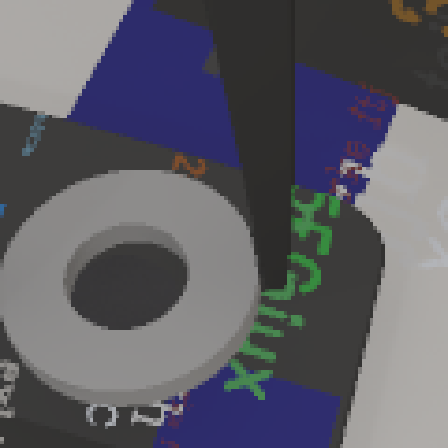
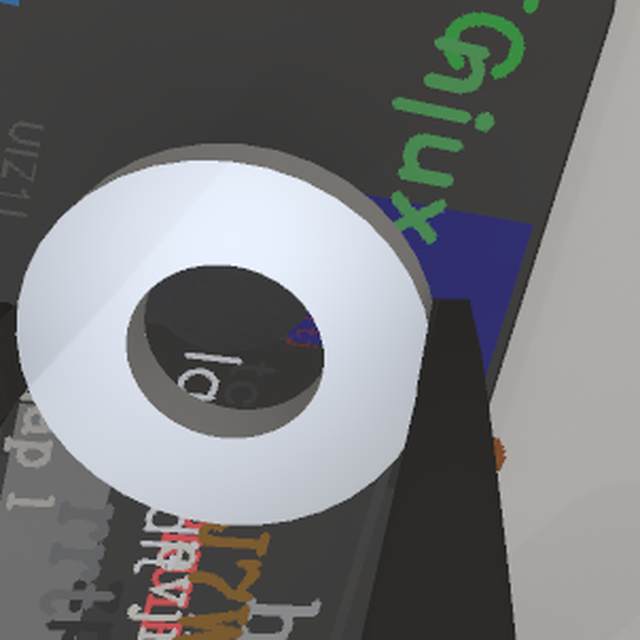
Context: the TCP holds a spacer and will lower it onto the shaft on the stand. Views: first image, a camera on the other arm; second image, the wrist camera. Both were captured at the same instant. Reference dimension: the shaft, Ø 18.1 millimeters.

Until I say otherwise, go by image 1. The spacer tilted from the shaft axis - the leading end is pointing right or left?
Right
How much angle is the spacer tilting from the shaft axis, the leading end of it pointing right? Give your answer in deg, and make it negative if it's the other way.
16
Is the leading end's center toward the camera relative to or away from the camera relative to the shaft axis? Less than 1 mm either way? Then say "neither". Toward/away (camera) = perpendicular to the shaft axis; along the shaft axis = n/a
Toward
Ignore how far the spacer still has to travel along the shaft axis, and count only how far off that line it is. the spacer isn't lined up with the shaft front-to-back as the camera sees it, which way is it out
forward, toward the camera
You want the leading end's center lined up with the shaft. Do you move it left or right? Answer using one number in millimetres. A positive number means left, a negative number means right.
0
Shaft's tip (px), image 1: (127, 302)
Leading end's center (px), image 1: (132, 293)
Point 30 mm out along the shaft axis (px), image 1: (147, 192)
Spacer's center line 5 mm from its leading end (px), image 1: (126, 275)
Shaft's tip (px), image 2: (235, 276)
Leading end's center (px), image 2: (239, 328)
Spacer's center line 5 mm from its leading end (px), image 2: (225, 353)
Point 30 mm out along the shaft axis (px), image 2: (242, 438)
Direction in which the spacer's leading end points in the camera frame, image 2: [0.00, -0.31, 0.95]
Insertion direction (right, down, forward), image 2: [-0.27, -0.31, 0.91]
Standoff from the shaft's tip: 7 mm
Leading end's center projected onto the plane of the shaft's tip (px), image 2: (237, 298)
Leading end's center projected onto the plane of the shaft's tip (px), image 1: (127, 315)
